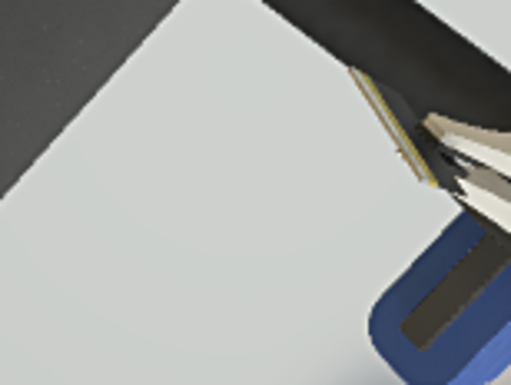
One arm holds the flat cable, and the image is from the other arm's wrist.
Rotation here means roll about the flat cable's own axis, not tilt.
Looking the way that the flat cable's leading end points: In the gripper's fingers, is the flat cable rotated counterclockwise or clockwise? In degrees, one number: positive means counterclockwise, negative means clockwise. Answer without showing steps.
+11
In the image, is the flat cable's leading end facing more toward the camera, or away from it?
toward
